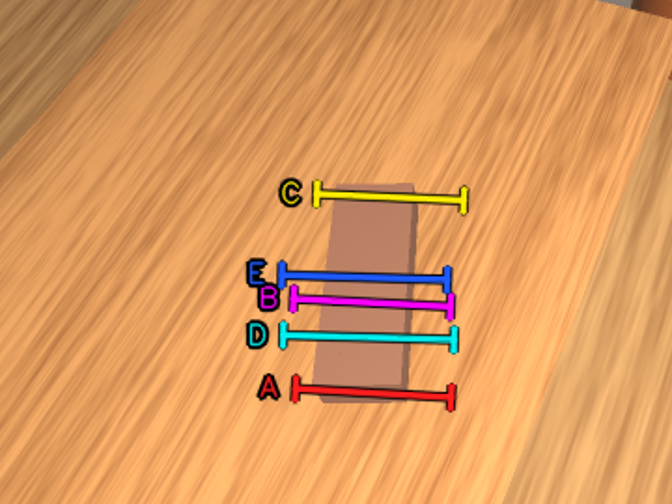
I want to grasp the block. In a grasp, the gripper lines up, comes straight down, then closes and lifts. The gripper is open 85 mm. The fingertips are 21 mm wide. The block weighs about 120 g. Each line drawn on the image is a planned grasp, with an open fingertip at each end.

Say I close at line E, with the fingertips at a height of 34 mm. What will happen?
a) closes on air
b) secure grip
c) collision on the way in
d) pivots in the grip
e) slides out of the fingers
a
